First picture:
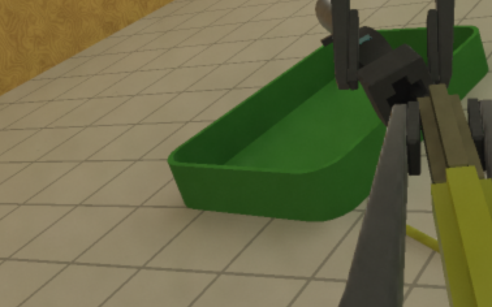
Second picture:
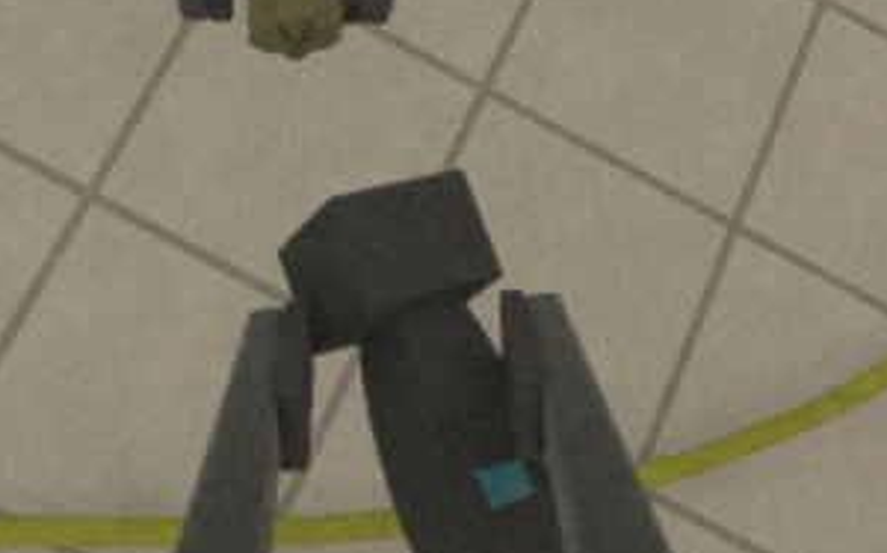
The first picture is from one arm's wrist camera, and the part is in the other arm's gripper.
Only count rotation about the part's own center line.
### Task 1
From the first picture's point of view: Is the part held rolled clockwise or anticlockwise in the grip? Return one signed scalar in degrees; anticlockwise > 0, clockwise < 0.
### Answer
+25
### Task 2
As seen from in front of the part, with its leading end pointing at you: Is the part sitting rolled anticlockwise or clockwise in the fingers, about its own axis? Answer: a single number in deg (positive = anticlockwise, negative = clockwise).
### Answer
+25
